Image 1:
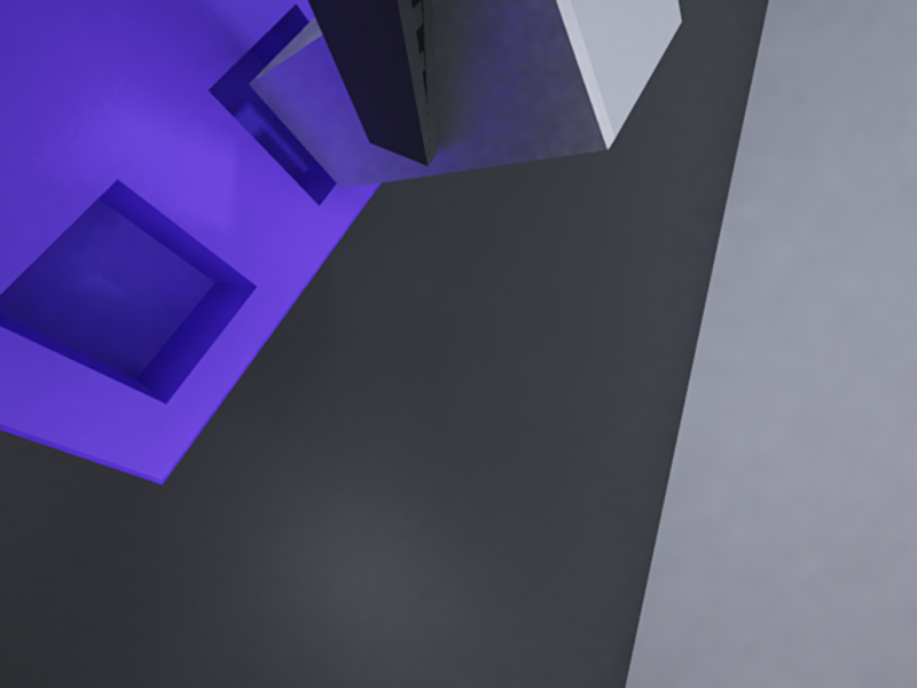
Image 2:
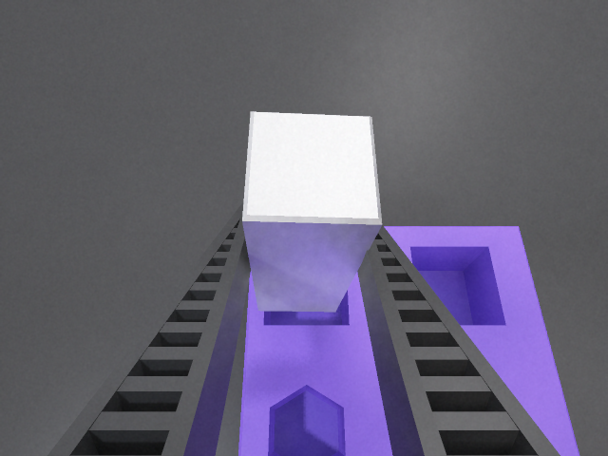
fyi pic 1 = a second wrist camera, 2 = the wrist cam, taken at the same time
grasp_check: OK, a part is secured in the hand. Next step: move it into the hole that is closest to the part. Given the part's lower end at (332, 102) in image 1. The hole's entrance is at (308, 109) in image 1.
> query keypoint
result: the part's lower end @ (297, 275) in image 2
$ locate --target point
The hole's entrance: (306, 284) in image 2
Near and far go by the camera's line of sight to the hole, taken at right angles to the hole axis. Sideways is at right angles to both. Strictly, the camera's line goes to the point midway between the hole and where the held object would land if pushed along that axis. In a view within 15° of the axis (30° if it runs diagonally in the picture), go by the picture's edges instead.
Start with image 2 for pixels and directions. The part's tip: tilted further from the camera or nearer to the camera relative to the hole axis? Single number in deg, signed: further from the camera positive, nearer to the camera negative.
0

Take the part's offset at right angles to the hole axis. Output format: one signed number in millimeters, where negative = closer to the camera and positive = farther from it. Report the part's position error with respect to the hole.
2.1

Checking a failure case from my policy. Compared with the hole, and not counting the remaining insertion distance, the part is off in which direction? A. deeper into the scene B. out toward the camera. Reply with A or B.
A

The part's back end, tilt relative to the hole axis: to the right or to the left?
right

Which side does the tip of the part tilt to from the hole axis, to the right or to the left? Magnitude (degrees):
3° left
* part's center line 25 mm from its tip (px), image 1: (385, 79)
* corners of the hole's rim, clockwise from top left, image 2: (267, 246), (345, 246), (349, 325), (263, 325)
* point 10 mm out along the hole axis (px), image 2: (306, 276)
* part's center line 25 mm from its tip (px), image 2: (300, 253)
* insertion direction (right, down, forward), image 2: [0.00, 0.44, 0.90]
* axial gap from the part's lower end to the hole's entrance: 5.8 mm
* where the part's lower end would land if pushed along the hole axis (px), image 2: (297, 279)
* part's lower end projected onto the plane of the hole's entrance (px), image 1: (321, 107)
